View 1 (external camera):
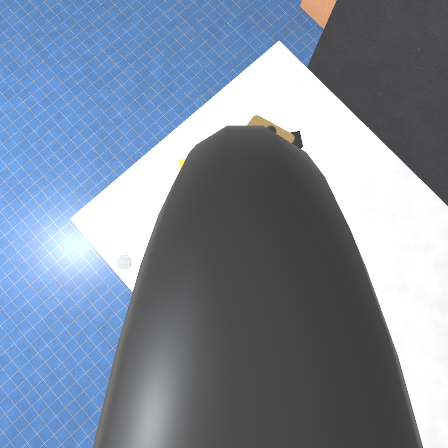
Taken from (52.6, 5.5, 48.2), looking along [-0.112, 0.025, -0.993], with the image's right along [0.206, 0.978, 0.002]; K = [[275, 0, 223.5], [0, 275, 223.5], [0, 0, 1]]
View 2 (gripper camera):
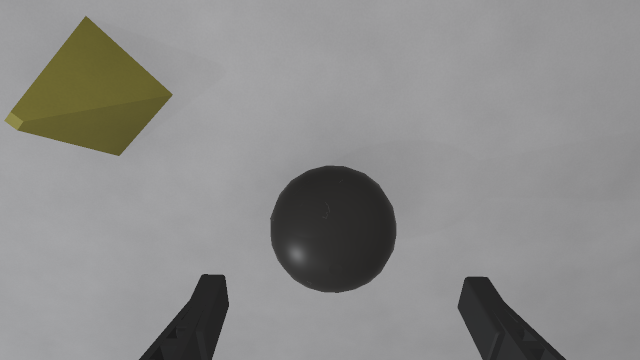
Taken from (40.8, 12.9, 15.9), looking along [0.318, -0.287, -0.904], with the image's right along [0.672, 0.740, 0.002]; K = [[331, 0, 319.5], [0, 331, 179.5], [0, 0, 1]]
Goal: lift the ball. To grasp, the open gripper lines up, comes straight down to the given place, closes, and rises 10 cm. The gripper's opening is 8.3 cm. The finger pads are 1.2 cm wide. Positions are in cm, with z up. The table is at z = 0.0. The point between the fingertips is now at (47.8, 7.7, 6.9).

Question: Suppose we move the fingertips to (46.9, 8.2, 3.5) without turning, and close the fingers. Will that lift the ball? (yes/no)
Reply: yes
